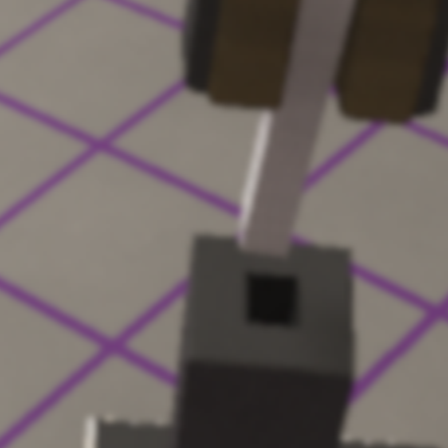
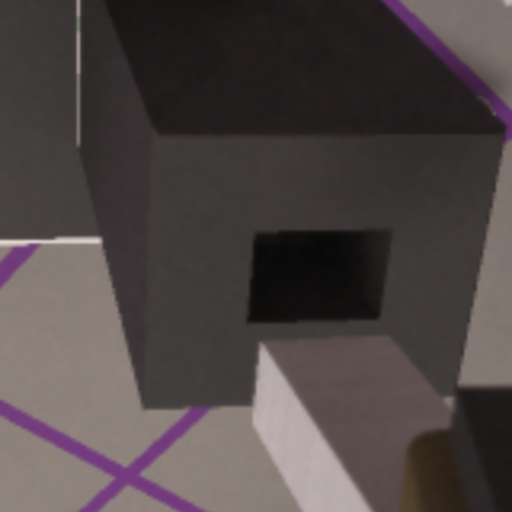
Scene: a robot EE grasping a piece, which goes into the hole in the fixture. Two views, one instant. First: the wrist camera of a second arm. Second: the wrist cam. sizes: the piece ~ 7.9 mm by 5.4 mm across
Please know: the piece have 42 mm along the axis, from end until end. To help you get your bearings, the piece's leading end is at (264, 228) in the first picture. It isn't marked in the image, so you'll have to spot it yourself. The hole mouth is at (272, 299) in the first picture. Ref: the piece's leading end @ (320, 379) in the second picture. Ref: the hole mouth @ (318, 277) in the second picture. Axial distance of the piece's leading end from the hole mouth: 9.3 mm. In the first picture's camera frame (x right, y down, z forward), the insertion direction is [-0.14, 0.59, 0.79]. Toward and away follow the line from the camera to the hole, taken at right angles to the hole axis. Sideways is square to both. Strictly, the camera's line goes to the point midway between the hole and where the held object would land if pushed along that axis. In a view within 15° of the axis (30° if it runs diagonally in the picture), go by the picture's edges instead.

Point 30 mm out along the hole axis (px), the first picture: (307, 98)
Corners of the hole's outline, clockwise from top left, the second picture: (254, 231), (393, 229), (379, 319), (246, 324)
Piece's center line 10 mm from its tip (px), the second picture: (381, 467)
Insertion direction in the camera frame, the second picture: [-0.17, -0.57, 0.80]
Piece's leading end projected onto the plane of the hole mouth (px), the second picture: (286, 306)
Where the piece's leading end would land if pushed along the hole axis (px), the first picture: (255, 286)
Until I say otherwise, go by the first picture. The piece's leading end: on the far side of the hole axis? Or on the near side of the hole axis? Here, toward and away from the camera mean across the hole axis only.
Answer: Far side
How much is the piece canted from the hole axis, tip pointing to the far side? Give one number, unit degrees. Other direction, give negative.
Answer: 4
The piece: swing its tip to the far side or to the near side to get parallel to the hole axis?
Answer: Near side
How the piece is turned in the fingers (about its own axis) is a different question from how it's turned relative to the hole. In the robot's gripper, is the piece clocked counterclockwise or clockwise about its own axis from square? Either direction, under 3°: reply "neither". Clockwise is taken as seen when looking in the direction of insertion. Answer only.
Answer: Clockwise
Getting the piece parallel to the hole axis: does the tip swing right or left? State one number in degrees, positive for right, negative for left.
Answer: 3
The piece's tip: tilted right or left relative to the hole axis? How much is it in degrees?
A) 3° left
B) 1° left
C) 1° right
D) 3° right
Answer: A
